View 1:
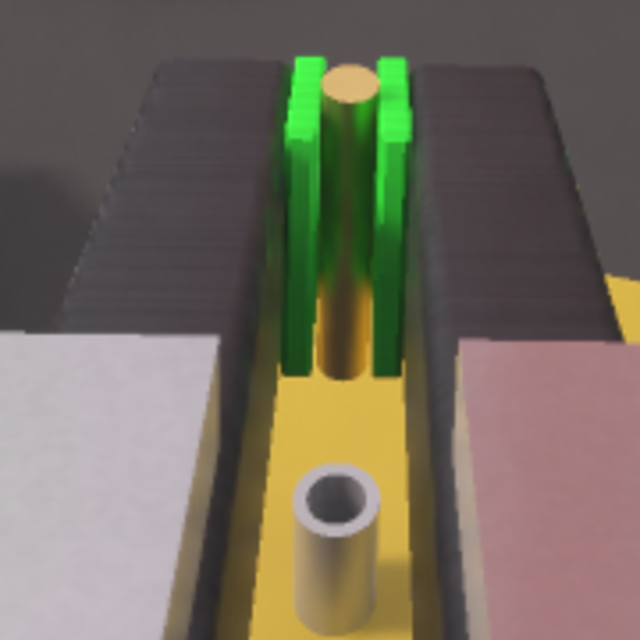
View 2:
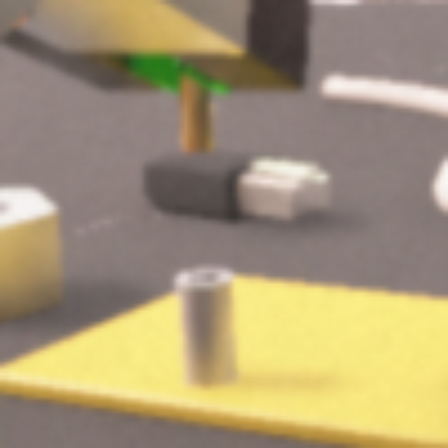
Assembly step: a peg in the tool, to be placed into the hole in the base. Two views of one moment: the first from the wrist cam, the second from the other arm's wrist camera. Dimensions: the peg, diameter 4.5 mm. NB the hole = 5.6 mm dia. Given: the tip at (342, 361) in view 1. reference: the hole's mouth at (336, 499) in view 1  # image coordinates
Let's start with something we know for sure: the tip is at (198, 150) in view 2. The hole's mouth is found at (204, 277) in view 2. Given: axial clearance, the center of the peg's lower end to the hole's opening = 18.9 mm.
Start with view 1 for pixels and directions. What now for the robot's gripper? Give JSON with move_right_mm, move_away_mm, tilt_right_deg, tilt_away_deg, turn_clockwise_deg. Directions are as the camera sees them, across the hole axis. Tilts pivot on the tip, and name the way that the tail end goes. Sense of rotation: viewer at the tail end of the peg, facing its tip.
{"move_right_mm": -0.3, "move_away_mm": 0.0, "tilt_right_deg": 0, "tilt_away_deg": 0, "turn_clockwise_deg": 0}
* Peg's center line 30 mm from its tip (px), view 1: (350, 94)
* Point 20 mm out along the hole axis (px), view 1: (338, 352)
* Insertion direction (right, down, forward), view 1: [-0.05, 0.83, 0.55]
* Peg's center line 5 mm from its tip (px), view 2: (196, 115)
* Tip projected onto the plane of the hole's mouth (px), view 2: (206, 277)
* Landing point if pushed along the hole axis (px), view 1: (339, 499)
